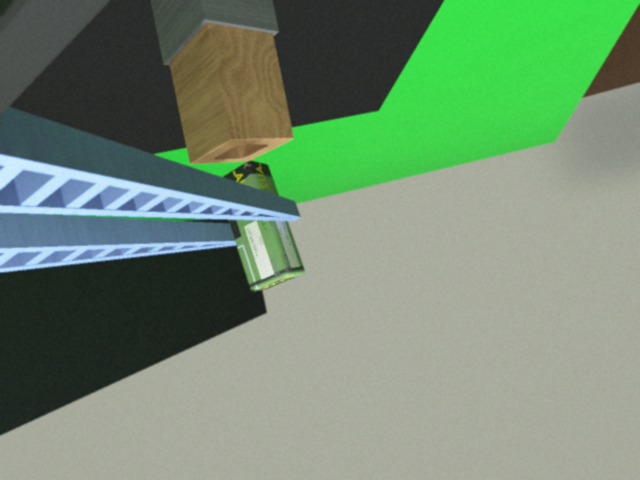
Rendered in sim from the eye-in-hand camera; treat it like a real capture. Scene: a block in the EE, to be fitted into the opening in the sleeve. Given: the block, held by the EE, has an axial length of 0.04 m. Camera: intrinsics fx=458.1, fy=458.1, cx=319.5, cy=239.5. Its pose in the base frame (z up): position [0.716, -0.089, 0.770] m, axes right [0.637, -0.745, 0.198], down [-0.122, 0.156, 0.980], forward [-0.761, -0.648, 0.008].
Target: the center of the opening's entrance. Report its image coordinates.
(240, 152)

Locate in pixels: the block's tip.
(242, 172)

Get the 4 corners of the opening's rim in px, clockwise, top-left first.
(211, 159), (237, 145), (271, 144), (243, 158)

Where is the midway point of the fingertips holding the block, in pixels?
(271, 223)

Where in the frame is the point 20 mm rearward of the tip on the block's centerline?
(260, 226)

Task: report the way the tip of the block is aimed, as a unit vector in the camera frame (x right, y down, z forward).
[-0.33, -0.93, 0.17]

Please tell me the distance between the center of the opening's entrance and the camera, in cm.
16.3 cm

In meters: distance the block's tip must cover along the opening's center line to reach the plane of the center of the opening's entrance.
0.0070 m

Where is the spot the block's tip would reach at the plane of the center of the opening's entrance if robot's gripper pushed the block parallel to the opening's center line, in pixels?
(238, 152)

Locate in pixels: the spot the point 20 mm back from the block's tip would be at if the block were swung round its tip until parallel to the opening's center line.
(253, 229)

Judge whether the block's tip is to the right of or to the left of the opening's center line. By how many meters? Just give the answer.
0.0010 m left

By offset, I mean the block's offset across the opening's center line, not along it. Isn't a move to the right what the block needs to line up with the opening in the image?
Yes

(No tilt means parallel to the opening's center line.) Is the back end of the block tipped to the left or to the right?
right

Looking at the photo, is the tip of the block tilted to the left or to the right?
To the left.

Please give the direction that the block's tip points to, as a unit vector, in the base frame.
[-0.23, -0.01, -0.97]

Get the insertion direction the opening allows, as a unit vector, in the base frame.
[0.00, 0.00, -1.00]

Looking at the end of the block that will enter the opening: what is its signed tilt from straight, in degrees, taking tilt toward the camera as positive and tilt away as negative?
-11.4°

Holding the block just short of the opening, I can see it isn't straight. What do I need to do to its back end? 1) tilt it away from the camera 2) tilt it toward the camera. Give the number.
1

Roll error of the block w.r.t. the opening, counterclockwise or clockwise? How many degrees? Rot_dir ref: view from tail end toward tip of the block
21.6 degrees clockwise

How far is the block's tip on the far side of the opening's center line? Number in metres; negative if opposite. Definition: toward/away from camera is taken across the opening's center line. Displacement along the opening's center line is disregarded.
-0.0006

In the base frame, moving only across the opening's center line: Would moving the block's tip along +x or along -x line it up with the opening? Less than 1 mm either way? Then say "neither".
neither

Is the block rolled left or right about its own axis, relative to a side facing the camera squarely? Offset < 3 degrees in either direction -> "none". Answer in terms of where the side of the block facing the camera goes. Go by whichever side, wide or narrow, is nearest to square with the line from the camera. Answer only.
Left

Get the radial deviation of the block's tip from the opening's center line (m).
0.0011
